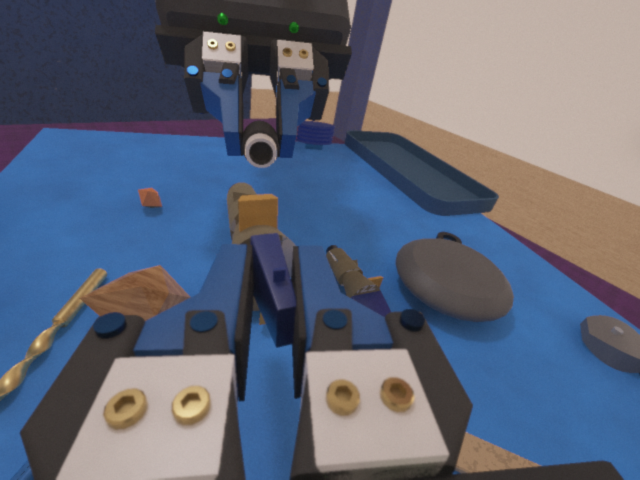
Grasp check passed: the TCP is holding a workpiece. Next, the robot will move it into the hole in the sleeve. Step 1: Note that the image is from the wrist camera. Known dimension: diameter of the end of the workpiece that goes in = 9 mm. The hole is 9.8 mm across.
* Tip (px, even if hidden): (239, 193)
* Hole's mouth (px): (261, 153)
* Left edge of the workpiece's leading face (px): (228, 193)
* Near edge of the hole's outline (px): (261, 142)
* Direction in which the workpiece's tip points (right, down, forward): [-0.34, -0.54, 0.77]
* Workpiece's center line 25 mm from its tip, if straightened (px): (236, 225)
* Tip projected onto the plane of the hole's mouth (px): (241, 171)
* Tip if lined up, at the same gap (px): (262, 172)
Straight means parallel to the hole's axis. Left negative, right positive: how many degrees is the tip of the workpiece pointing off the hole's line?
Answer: -10.5°
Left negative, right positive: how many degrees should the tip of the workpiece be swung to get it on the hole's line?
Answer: 10.5°
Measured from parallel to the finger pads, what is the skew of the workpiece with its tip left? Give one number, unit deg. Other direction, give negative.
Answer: +13.9
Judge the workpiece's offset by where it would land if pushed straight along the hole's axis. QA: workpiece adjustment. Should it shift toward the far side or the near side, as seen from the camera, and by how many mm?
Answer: Near side, 9.0 mm
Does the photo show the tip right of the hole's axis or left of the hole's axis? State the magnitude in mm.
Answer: Left, 8.4 mm
